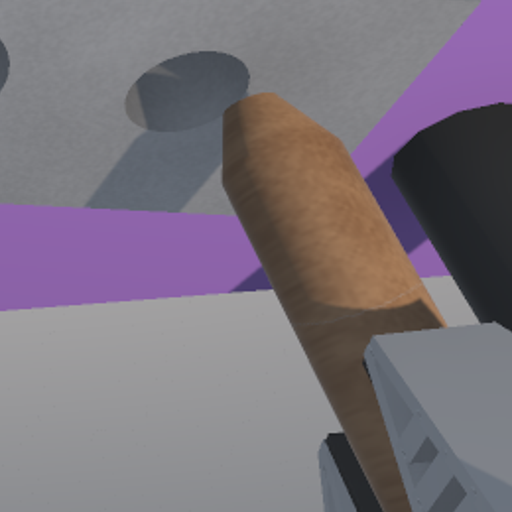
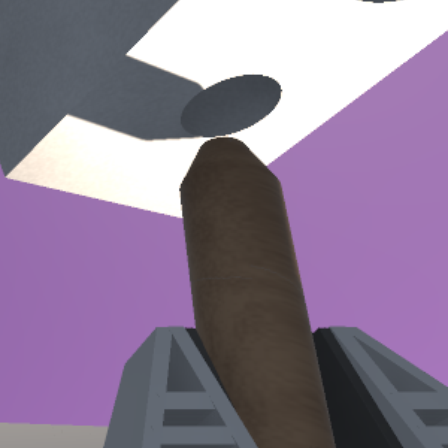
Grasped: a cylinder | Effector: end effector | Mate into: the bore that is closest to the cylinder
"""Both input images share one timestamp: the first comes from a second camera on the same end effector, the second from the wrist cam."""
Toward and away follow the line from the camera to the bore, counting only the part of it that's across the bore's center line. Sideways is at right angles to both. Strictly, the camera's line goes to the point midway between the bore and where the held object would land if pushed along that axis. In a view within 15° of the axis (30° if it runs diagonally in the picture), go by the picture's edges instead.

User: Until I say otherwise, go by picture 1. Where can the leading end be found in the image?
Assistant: (249, 105)
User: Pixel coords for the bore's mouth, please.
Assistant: (186, 93)
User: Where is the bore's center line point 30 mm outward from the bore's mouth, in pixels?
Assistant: (288, 310)
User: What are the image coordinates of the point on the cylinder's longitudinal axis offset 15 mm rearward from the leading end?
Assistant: (312, 222)
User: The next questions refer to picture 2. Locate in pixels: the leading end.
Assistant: (222, 148)
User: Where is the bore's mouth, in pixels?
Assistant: (230, 107)
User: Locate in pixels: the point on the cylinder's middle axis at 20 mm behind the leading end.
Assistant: (240, 259)
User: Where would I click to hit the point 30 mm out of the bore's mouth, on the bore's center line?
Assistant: (340, 272)
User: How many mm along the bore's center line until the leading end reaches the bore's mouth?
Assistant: 3 mm
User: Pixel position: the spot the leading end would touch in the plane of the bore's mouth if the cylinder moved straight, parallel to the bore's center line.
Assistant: (212, 132)
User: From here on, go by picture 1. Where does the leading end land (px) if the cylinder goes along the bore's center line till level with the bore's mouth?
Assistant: (238, 84)
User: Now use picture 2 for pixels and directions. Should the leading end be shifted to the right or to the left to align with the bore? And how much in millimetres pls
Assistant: Right, 4 mm
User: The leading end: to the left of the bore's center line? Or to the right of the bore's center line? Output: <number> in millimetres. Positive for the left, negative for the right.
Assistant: 4
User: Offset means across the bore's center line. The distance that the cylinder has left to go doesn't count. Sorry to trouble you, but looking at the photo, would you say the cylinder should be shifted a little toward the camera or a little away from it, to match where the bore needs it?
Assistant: toward
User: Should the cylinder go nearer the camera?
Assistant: Yes
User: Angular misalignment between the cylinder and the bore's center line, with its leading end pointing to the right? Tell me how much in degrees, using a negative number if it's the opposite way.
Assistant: 16
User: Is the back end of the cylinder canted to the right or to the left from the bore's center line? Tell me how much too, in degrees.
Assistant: Left, 16 degrees
